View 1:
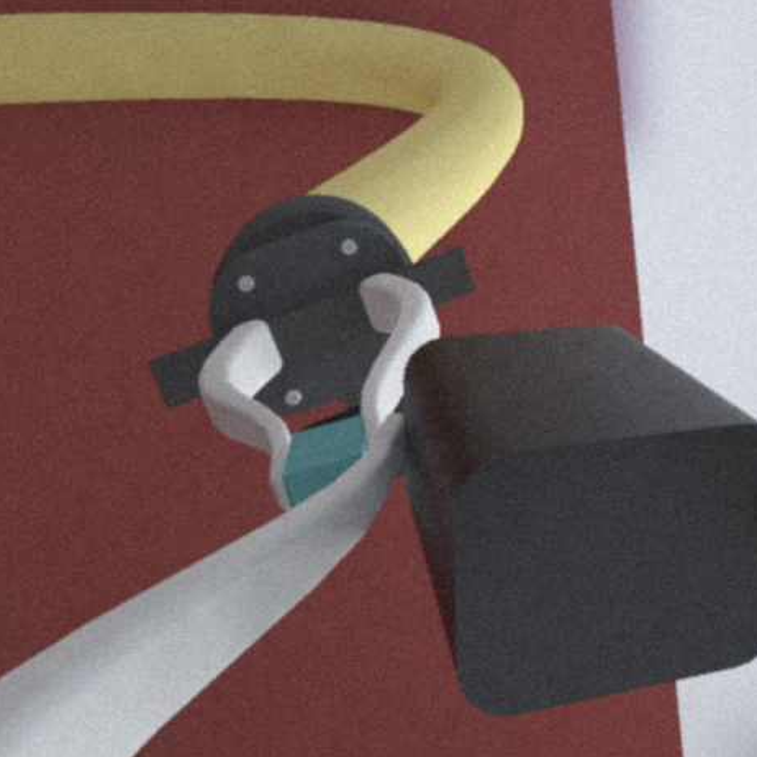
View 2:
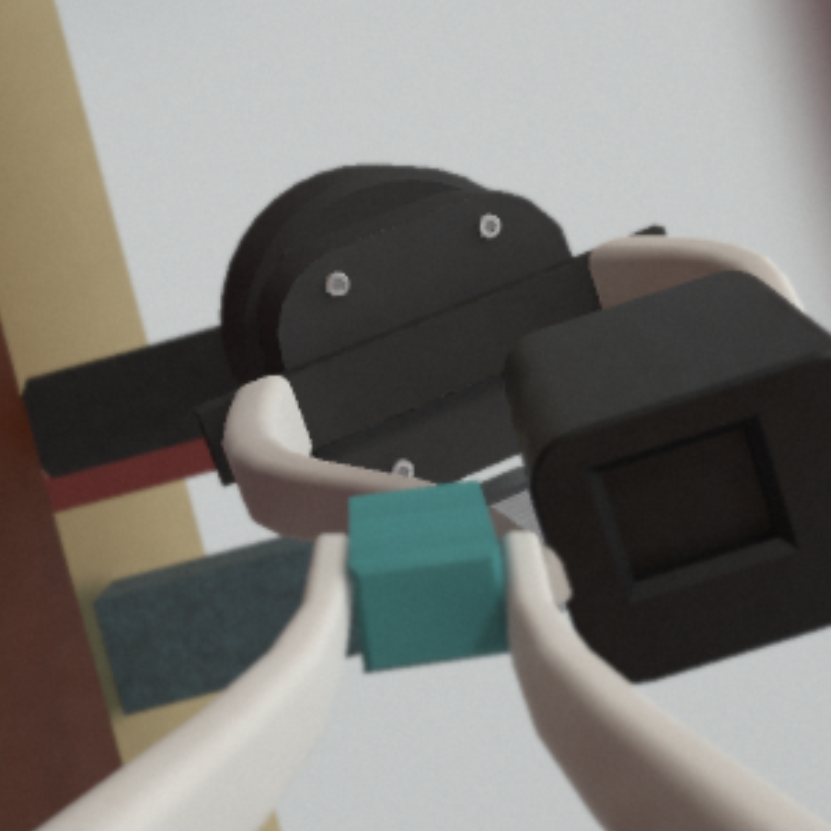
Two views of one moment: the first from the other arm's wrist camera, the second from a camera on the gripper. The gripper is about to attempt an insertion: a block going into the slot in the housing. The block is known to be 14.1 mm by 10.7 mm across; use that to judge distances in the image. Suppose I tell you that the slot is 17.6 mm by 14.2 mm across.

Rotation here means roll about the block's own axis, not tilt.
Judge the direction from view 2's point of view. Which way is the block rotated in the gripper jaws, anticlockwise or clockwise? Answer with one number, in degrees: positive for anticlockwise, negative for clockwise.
7
